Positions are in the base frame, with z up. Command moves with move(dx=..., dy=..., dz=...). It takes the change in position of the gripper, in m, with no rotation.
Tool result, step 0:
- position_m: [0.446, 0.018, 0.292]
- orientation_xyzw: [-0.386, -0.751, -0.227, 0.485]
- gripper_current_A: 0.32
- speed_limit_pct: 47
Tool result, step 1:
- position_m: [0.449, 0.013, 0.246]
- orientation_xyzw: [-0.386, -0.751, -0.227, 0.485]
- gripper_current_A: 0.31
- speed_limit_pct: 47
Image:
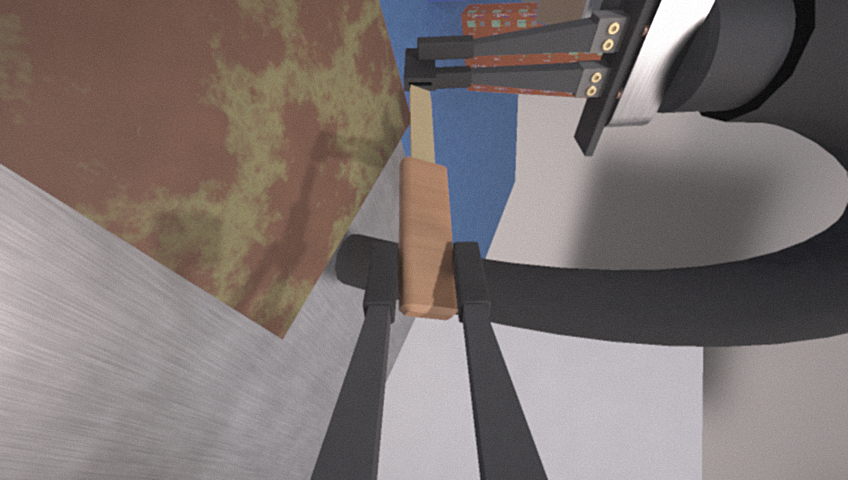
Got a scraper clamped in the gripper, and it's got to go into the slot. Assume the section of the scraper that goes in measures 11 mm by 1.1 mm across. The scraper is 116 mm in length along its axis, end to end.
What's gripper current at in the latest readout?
0.31 A
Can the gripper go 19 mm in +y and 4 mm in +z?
move(dx=0.000, dy=0.019, dz=0.004)
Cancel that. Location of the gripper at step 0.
[0.446, 0.018, 0.292]
